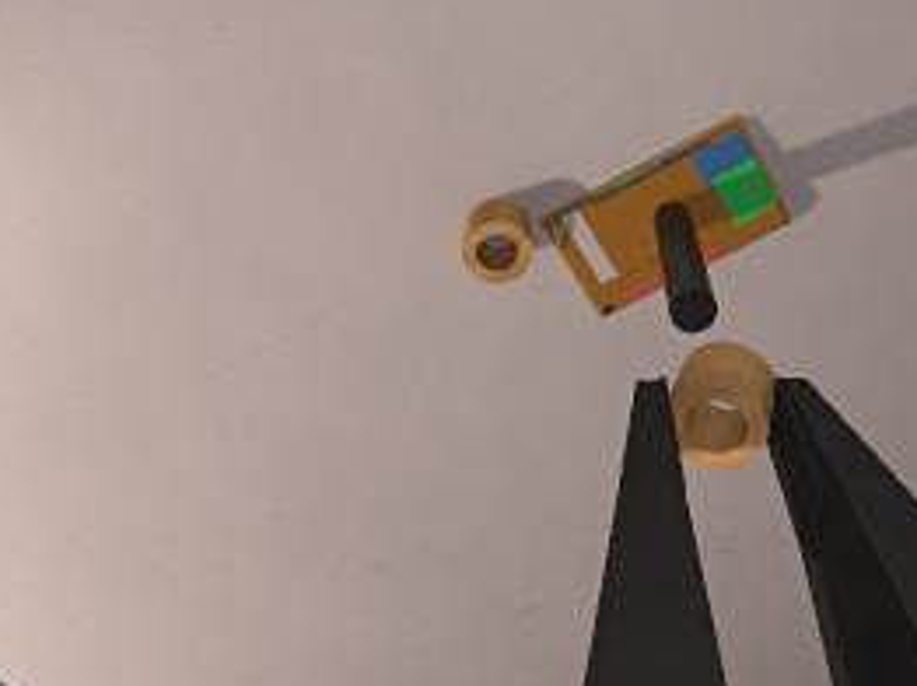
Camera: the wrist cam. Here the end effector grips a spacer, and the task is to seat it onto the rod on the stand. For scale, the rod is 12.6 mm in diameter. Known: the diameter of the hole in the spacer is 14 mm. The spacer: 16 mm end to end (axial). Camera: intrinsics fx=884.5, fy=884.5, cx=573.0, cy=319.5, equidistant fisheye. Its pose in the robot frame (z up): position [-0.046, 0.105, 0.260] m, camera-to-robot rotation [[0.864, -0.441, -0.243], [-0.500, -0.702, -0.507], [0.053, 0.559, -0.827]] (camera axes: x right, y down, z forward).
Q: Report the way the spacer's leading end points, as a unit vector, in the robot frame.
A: [0.28, -0.22, -0.94]
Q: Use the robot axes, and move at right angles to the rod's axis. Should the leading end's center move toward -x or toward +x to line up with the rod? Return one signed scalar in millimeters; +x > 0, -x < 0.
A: -2.6
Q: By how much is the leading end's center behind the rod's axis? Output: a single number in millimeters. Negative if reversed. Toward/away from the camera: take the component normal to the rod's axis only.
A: 4.2
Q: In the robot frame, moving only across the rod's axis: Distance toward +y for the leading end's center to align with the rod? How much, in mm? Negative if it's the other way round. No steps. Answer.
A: 4.9
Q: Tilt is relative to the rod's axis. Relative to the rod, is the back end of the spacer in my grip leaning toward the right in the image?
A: No
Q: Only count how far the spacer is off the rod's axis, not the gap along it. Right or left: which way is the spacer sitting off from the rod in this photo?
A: right
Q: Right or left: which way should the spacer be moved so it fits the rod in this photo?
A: left
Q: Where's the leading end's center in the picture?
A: [726, 384]
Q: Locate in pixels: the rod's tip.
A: [693, 311]
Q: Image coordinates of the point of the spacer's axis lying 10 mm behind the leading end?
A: [719, 409]
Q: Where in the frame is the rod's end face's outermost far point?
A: [698, 332]
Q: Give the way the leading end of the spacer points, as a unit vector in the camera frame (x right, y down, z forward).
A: [0.30, -0.49, 0.82]
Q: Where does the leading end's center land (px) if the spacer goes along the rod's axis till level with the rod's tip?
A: [711, 322]
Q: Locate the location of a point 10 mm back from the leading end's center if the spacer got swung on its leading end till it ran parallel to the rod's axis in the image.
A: [732, 407]
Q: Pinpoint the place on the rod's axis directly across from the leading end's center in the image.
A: [706, 372]
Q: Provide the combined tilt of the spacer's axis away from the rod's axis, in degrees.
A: 17
